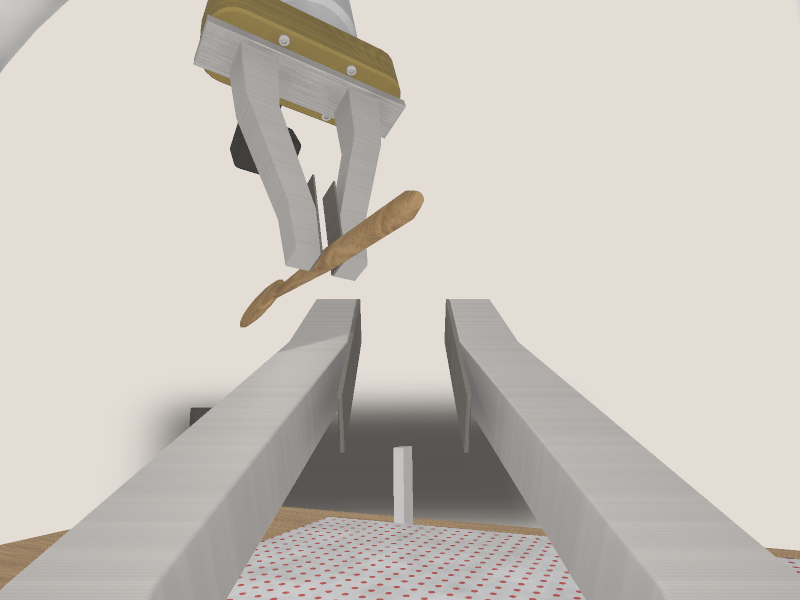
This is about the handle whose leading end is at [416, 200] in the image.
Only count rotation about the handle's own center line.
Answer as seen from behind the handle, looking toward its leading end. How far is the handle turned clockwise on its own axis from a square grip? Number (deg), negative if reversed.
-29
